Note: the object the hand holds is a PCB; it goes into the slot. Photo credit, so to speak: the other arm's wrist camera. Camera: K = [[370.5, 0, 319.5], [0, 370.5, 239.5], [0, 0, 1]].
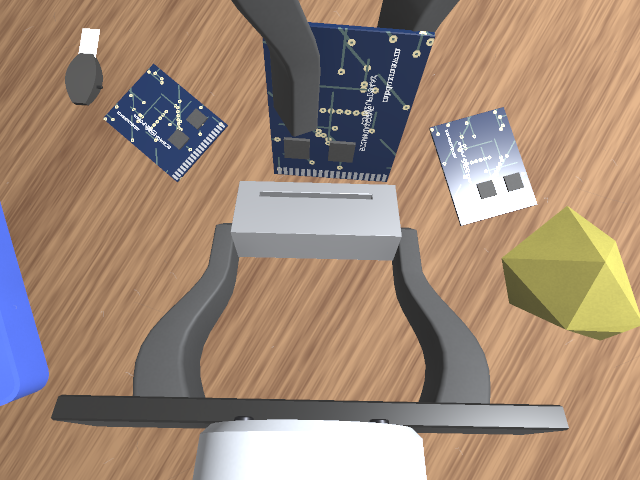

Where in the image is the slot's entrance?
(315, 195)
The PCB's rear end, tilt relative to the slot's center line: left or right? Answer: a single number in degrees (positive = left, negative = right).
-2
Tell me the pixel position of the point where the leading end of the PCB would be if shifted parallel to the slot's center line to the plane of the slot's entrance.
(330, 186)
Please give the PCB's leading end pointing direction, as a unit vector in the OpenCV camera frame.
[-0.05, 0.49, 0.87]
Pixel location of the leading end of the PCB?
(330, 176)
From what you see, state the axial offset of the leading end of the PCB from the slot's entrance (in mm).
4.9 mm
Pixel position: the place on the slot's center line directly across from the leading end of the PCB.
(316, 185)
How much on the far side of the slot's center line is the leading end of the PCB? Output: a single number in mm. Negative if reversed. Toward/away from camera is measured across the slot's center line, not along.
+4.6
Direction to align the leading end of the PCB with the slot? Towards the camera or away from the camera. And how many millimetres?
Towards, 4.6 mm
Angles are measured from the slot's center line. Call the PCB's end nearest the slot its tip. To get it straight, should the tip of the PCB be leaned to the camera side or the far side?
Lean it 4° to the camera side.
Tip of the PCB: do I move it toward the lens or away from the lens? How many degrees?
Toward the lens, 4°
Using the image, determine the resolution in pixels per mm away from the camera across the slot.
2.2
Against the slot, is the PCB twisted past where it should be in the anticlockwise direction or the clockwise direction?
clockwise
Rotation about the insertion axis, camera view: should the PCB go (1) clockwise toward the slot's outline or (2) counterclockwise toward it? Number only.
2
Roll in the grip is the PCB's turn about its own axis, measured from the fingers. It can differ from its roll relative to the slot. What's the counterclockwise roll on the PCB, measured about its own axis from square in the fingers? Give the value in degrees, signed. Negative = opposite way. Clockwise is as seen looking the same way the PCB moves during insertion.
-30
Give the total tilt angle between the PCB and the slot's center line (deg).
4 deg
